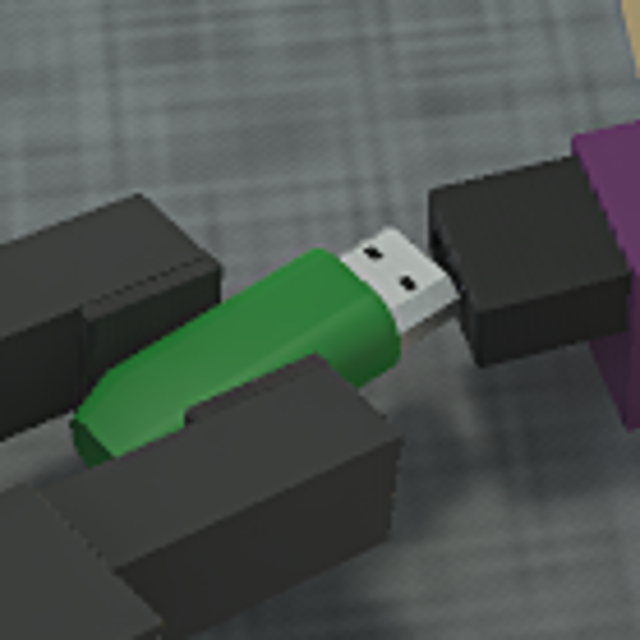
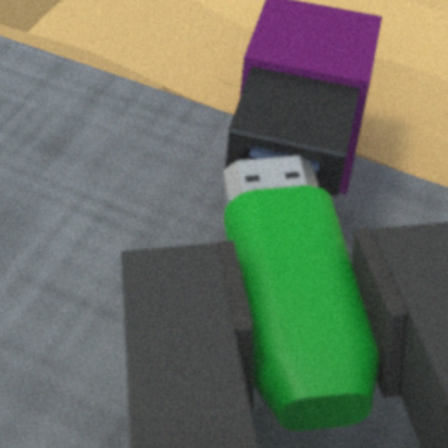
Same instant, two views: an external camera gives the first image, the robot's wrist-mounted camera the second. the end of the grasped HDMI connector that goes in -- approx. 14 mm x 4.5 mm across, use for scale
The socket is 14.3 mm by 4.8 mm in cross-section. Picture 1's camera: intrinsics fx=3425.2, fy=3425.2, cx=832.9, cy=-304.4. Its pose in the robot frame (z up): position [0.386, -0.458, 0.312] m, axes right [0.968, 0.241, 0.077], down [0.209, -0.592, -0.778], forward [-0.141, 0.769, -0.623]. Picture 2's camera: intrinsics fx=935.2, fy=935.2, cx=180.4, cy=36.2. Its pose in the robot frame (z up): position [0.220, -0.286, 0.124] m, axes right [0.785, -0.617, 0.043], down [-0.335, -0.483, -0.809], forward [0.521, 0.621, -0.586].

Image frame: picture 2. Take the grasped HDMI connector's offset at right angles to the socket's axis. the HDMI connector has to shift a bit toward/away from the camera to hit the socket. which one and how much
away, 1 mm
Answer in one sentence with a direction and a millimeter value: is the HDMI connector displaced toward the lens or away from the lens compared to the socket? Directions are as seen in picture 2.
It is displaced 1 mm toward the lens.
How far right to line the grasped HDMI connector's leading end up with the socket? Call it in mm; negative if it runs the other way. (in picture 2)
2
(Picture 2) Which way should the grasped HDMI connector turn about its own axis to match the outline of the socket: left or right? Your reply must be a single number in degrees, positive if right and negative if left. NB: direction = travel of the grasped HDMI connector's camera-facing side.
4
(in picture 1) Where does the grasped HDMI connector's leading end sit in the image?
(422, 264)
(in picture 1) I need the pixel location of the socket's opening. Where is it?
(451, 278)
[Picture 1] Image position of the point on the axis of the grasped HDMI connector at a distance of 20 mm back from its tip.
(275, 354)
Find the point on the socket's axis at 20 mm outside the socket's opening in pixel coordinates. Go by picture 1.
(275, 322)
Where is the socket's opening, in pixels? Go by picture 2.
(283, 164)
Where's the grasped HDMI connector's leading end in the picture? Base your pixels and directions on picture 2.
(267, 167)
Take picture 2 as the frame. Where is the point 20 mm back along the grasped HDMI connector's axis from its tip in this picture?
(291, 268)
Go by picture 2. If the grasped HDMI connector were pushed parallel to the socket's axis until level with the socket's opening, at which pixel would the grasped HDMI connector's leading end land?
(270, 156)
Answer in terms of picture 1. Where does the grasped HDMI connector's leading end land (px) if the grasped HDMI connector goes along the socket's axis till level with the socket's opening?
(445, 258)
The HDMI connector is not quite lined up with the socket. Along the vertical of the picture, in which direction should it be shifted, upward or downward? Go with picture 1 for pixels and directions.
Downward
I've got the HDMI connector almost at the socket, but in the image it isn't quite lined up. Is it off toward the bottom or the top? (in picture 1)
top
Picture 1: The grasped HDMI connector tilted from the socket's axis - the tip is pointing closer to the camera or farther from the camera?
farther
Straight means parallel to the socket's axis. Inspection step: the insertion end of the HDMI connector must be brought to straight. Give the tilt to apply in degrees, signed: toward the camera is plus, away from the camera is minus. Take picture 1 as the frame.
13°
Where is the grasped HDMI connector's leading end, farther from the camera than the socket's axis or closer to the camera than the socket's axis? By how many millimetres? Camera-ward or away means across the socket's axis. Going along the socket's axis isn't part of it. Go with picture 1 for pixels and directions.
1 mm farther
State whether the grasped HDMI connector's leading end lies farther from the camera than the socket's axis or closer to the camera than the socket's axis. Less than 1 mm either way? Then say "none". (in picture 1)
none
